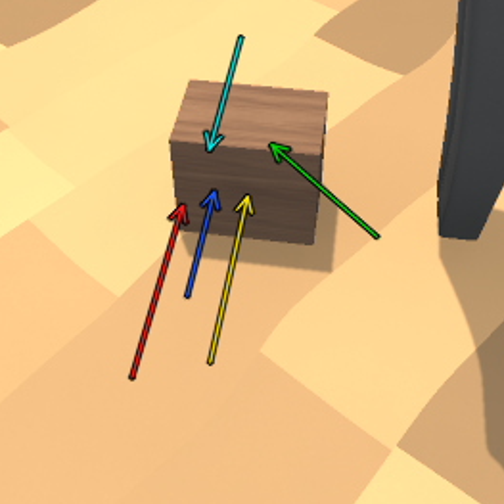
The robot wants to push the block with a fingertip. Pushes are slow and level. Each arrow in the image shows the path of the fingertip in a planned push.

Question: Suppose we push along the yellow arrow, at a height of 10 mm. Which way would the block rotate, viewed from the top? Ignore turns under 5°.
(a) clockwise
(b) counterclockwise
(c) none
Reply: c
